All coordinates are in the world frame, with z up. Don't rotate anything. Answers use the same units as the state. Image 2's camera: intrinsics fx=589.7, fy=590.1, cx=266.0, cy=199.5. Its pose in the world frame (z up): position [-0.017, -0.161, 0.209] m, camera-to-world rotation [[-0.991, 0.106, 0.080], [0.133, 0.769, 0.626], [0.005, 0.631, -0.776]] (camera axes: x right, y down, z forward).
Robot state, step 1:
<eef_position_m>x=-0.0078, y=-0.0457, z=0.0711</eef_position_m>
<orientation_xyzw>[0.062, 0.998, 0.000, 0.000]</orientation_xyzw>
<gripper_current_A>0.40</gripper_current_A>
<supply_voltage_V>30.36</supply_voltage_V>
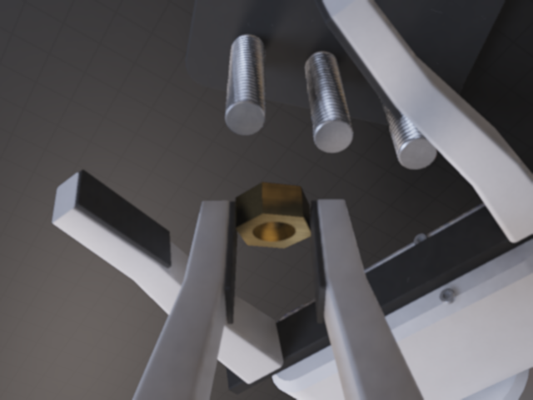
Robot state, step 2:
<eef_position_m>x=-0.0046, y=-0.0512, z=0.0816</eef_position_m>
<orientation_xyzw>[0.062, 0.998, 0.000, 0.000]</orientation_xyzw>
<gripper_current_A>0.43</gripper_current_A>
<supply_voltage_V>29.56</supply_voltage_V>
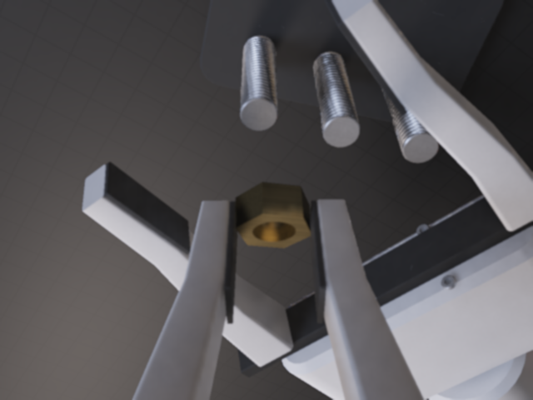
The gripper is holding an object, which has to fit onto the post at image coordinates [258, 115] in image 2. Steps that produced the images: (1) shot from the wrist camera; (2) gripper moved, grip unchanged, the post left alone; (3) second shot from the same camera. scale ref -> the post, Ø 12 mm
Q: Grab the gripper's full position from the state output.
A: x=-0.0046, y=-0.0512, z=0.0816

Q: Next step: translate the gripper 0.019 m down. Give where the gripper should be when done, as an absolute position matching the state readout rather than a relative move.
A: x=-0.0046, y=-0.0512, z=0.0626

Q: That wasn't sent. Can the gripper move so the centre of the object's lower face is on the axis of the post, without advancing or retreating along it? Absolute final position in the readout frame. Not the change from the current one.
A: x=-0.0023, y=-0.0649, z=0.0816

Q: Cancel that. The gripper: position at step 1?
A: x=-0.0078, y=-0.0457, z=0.0711
